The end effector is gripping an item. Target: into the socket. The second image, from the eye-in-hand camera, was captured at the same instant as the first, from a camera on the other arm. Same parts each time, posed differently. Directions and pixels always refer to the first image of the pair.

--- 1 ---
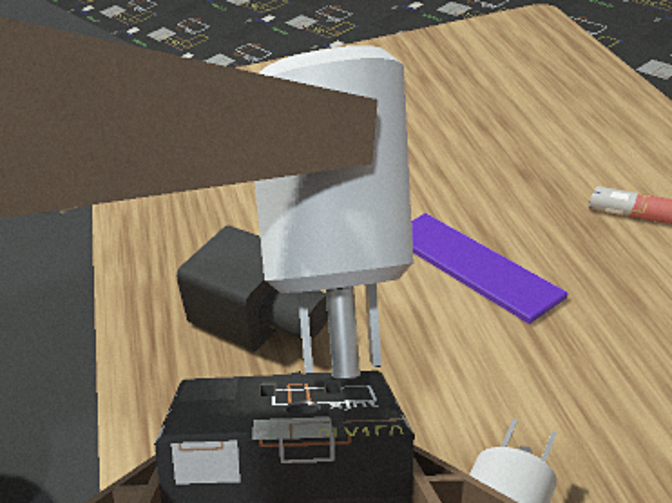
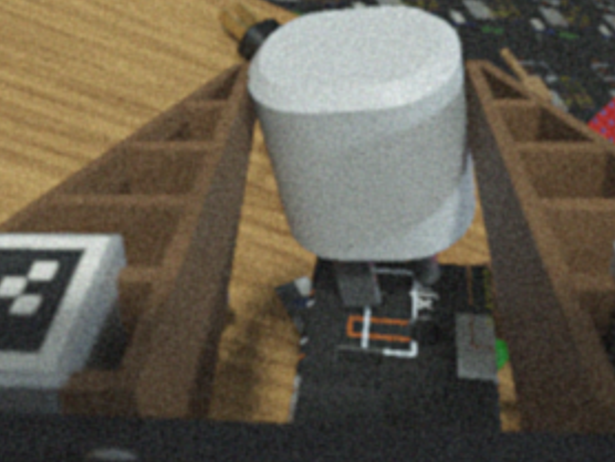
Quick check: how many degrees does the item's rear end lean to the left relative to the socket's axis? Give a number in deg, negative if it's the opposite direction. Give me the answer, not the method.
+4
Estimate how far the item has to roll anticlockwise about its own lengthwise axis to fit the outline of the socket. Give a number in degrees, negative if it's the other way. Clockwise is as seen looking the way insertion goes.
+1
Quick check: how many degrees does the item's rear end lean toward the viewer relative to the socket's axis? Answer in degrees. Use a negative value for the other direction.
-8
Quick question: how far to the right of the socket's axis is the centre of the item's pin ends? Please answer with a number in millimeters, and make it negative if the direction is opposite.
+8.1
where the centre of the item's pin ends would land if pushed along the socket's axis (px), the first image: (344, 394)

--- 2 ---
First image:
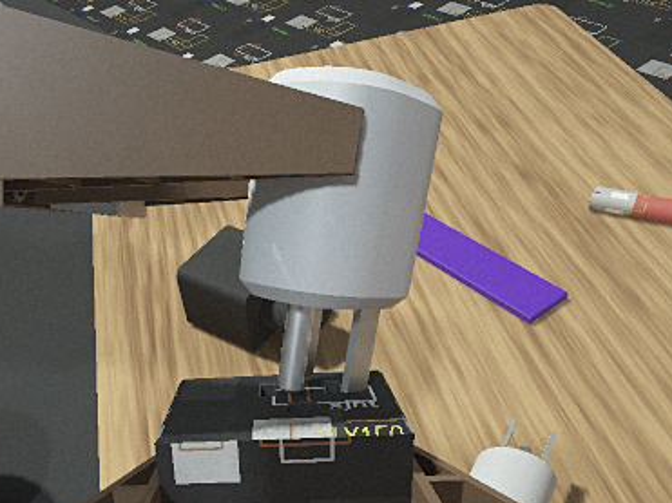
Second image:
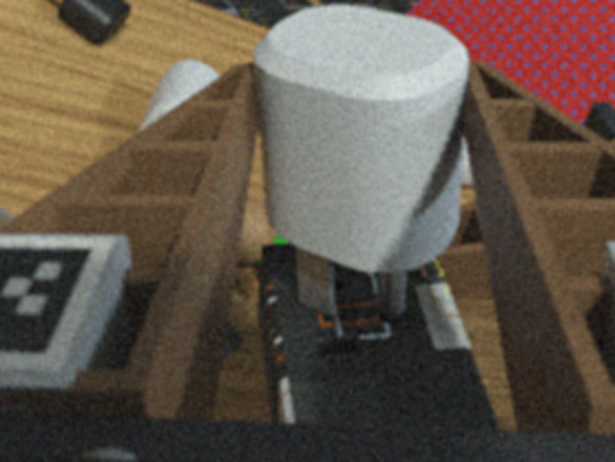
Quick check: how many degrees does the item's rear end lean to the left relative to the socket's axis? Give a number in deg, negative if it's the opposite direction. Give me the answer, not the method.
-9
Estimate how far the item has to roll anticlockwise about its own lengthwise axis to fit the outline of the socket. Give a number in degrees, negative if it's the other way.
+41
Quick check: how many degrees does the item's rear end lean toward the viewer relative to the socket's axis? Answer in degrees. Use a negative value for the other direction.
-5
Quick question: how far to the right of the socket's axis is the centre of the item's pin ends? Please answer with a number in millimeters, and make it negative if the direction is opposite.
+1.7
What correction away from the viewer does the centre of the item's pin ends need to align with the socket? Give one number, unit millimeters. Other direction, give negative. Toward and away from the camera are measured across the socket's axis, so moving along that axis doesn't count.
+0.2
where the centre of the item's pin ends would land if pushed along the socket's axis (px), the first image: (309, 396)
